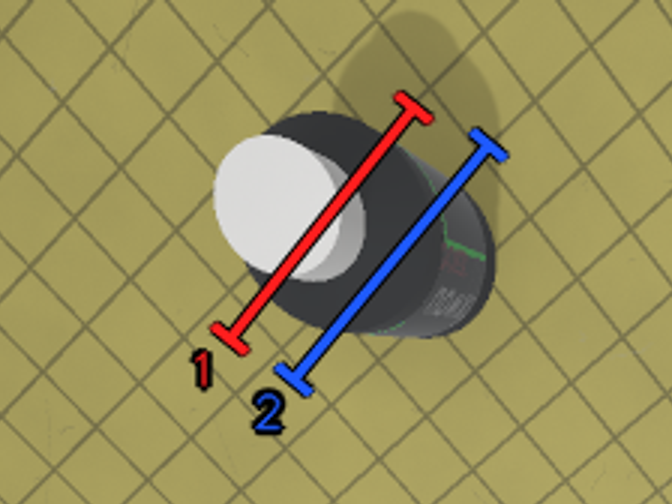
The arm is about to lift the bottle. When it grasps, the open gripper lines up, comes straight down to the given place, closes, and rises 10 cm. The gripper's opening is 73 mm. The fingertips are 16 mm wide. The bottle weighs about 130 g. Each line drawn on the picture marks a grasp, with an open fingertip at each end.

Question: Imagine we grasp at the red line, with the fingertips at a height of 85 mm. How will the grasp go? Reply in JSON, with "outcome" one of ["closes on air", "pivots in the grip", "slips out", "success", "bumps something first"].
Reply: {"outcome": "success"}
